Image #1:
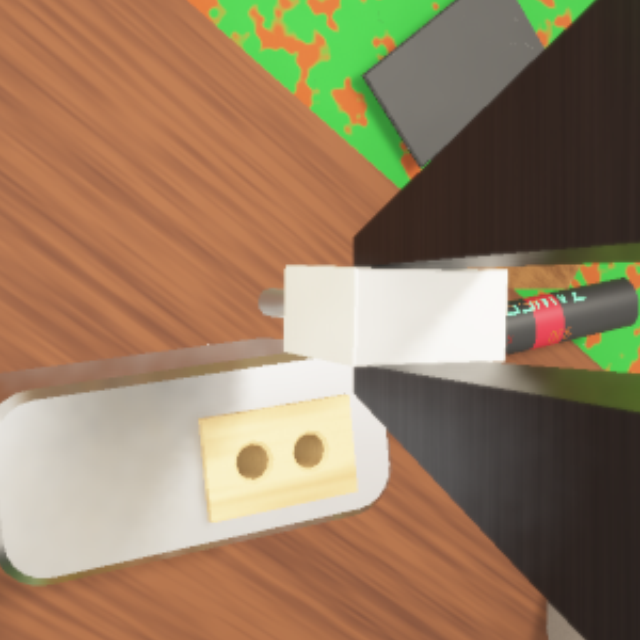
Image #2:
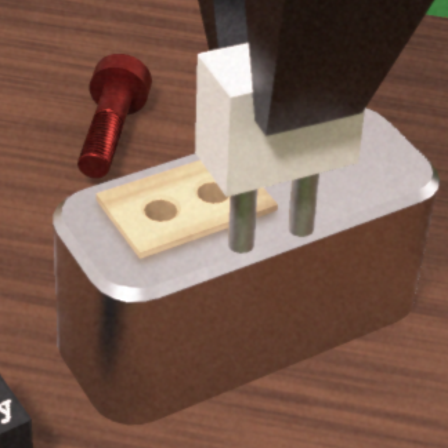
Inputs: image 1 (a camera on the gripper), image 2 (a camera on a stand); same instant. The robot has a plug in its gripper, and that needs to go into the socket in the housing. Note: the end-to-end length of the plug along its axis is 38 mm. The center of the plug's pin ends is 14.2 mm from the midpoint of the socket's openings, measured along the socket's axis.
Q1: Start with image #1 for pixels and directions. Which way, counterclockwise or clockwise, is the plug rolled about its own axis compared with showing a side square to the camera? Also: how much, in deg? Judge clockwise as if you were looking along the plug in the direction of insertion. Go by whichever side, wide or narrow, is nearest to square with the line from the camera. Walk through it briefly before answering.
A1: Across its tip, its midline runs from [301, 314] to [301, 289]
Square to the camera, that would run from [300, 314] to [303, 289]
So it's rolled about 6° counterclockwise
So: 6° counterclockwise
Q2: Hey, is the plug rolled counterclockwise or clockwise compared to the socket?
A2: Clockwise
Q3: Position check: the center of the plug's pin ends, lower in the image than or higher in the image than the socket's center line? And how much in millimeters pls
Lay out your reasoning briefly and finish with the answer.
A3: Tip at [301, 302], socket at [282, 456]
Gap along the axis ≈ 14.2 mm
Pushed straight in, it lands at [265, 301]
Its miss has a component of 149.9 px up in the image
Scale that way ≈ 5.35 px/mm
Offset = 149.9 / 5.35 = 28.0 mm
So: 28.0 mm higher
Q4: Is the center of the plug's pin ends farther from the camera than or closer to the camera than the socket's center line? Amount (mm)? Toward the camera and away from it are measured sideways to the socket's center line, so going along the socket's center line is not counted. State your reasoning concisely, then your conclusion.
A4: Image #1: tip at [301, 302], socket at [282, 456]
Image #2: tip at [271, 236], socket at [187, 199]
Let g be the gap along the axis, d the offset away from image #1's camera, and s the offset downward in image #1
s ≈ -28.0 mm
In image #1 it looks -5.1 mm out along the axis: 0.47 g + 0.87 d + 0.14 s = -5.1
In image #2 it looks -6.0 mm out along the axis: 0.75 g - 0.16 d + 0.64 s = -6.0
Solving: g = 14.0 mm, d = -8.9 mm
So: 8.9 mm closer
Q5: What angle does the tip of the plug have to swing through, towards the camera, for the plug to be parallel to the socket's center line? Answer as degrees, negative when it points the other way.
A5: -1
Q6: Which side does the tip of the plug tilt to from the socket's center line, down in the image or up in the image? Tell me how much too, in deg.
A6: 3° up
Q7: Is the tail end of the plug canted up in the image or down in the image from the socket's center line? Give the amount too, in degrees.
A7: 3° down
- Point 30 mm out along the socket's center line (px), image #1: [367, 485]
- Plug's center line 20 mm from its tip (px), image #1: [363, 308]
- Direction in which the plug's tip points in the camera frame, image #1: [-0.40, -0.05, 0.91]
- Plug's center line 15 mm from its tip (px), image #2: [275, 171]
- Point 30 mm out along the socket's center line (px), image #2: [193, 78]
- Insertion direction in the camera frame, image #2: [-0.08, 0.74, 0.67]
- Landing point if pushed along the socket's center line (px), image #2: [265, 291]
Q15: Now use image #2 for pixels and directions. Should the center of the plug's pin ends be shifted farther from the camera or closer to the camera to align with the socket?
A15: Farther
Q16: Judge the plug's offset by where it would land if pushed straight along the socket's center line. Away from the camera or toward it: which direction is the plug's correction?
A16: Away from the camera.
